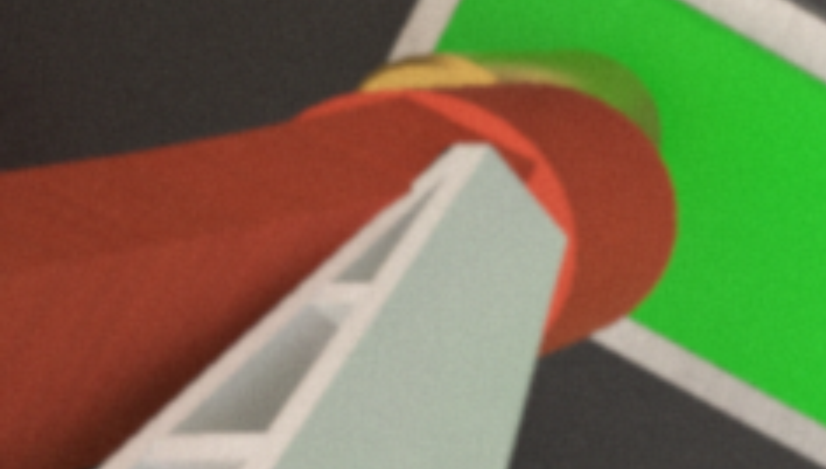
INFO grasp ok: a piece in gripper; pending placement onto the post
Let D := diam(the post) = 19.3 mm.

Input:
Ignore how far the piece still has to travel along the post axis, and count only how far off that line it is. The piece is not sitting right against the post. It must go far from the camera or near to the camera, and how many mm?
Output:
Far from the camera, by 11.7 mm.

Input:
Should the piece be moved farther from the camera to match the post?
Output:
Yes

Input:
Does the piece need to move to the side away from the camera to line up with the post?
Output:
Yes

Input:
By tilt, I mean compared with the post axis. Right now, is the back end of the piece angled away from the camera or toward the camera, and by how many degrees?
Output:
Toward the camera, 7.4 degrees

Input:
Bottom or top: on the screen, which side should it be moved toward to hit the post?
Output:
top
